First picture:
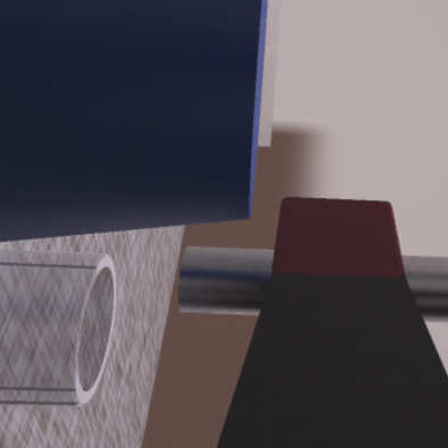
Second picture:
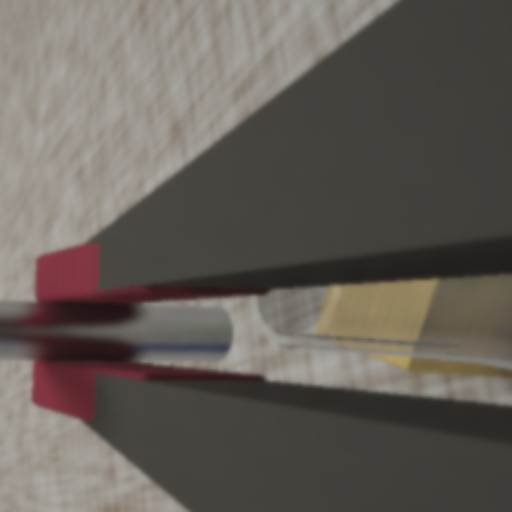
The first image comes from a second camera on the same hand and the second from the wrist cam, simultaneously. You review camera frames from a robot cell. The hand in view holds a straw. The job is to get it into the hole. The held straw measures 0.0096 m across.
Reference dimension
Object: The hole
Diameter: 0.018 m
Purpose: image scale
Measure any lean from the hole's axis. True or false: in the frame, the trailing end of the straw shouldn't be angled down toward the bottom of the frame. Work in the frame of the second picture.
True
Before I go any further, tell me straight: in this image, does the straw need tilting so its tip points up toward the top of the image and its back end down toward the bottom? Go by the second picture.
No
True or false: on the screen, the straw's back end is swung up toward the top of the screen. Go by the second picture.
False
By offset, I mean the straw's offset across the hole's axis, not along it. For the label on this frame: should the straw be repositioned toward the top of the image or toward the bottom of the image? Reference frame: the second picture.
Top
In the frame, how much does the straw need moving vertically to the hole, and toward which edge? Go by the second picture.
9.5 mm, toward the top edge
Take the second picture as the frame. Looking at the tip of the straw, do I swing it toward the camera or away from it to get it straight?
Toward
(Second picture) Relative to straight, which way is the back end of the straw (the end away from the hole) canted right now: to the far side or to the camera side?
Camera side
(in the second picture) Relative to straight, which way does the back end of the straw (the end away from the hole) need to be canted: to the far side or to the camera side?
Far side
